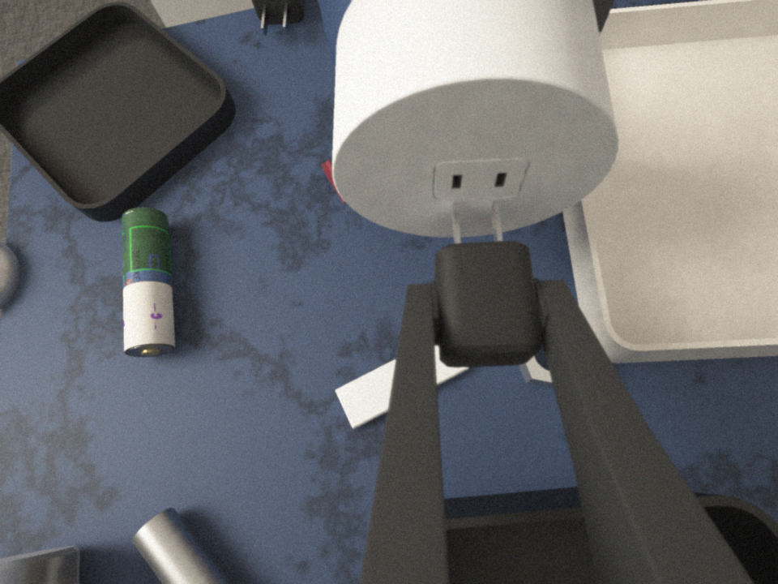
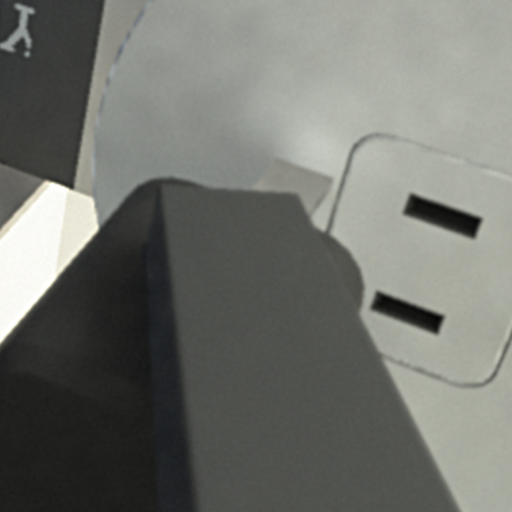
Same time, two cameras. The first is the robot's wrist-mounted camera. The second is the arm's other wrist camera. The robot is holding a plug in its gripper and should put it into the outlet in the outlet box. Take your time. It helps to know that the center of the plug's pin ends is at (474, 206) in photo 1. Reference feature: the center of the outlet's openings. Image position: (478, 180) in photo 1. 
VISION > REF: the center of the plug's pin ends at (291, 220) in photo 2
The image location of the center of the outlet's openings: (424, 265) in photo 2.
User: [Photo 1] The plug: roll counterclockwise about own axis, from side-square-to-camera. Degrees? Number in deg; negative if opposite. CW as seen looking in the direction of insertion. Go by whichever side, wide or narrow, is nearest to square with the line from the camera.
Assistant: -8
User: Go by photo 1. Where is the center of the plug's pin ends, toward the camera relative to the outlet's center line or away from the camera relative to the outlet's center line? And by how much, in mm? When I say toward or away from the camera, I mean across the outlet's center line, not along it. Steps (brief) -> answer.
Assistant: Photo 1: tip at (474, 206), outlet at (478, 180)
Photo 2: tip at (291, 220), outlet at (424, 265)
Let g be the gap along the axis, d the offset away from photo 1's camera, and s the offset to the right in photo 1
s ≈ -1.8 mm
In photo 1 it looks 7.7 mm out along the axis: 0.85 g + 0.52 d = 7.7
In photo 2 it looks -14.3 mm across the axis (right is positive): -0.96 d + 0.27 s = -14.3
Solving: g = 0.3 mm, d = 14.4 mm
Answer: Away, 14.4 mm
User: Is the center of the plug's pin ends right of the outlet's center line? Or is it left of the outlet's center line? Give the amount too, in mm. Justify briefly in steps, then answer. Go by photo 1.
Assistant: Tip at (474, 206), outlet at (478, 180)
Gap along the axis ≈ 0.3 mm
Pushed straight in, it lands at (474, 205)
Its miss has a component of 5.9 px left
Scale that way ≈ 3.31 px/mm
Offset = 5.9 / 3.31 = 1.8 mm
Answer: Left, 1.8 mm
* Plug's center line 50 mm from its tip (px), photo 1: (488, 360)
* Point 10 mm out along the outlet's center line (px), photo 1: (480, 211)
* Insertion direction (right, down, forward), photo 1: [0.00, -0.95, 0.33]
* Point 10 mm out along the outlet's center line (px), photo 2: (395, 315)
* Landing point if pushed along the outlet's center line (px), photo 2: (292, 219)
